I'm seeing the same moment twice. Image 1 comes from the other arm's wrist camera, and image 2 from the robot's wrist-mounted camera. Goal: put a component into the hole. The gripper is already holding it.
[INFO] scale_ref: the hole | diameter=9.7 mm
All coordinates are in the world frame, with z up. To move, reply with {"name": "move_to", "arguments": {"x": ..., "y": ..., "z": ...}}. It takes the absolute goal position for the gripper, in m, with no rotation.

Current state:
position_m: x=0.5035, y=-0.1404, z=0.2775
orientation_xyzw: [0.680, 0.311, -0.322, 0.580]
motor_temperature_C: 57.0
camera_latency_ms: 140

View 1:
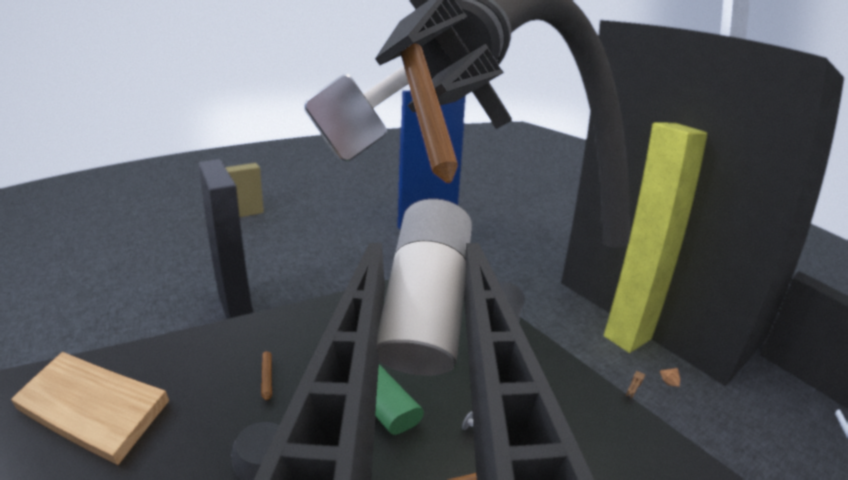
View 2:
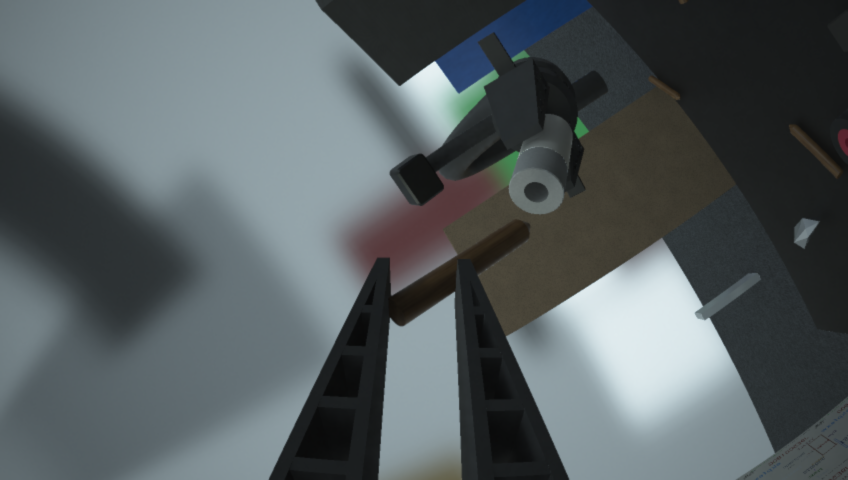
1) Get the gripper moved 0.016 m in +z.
{"name": "move_to", "arguments": {"x": 0.5035, "y": -0.1404, "z": 0.2935}}
